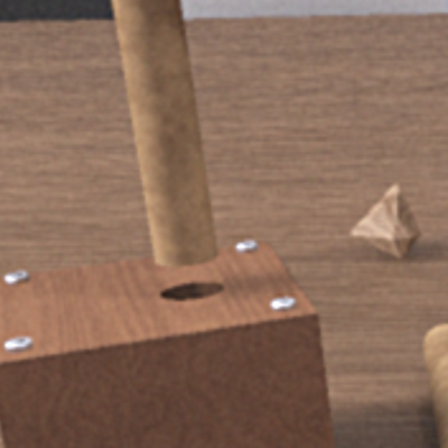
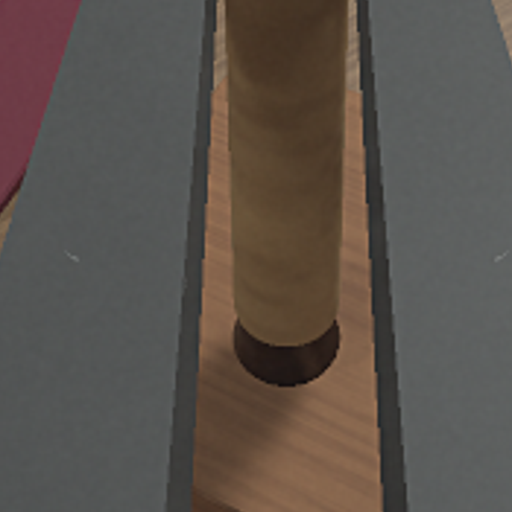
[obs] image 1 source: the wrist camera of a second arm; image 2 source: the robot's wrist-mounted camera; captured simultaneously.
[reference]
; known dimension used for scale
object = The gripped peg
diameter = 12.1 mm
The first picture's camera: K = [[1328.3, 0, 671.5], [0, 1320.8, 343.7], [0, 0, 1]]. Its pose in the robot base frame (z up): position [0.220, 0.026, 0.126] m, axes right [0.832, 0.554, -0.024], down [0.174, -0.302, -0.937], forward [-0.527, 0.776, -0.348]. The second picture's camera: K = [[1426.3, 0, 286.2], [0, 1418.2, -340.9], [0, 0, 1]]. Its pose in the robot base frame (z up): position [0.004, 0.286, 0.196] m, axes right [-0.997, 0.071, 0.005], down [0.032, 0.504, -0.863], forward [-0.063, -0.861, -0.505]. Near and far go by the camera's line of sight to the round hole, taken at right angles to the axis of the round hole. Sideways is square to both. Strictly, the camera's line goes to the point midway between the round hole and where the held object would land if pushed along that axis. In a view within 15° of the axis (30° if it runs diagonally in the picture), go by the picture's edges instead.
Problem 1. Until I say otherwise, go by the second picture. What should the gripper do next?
It's lined up and straight, so slide it straight in.
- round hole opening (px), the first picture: (192, 291)
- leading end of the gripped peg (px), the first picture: (187, 257)
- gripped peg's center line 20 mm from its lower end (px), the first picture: (172, 160)
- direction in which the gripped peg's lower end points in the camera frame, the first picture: [0.02, 0.94, 0.35]
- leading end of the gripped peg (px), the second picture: (286, 297)
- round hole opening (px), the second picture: (286, 336)
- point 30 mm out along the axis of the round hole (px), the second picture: (287, 159)
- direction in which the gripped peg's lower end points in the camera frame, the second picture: [0.00, 0.86, 0.51]
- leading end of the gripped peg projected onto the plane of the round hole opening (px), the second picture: (286, 336)
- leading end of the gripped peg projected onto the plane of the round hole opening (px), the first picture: (192, 291)
